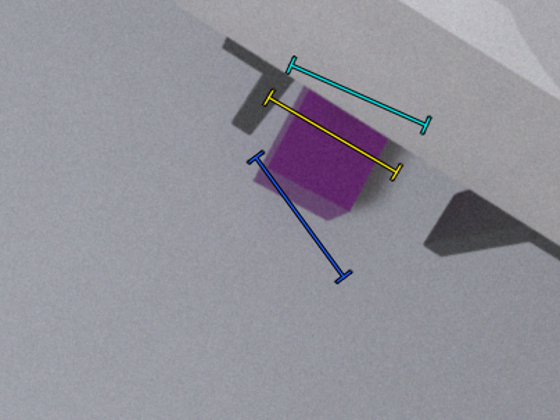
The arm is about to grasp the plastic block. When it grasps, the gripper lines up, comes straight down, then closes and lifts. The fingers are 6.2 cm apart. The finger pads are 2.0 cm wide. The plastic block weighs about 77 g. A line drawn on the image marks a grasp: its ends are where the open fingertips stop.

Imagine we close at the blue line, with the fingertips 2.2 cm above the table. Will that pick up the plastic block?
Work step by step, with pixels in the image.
Open fingertips: (255, 157) and (343, 276)
Way in: clear.
The fingers overlap it by 1.7 cm from their tips.
They meet a corner or a slope.
That's too steep for friction to hold.
Answer: No.
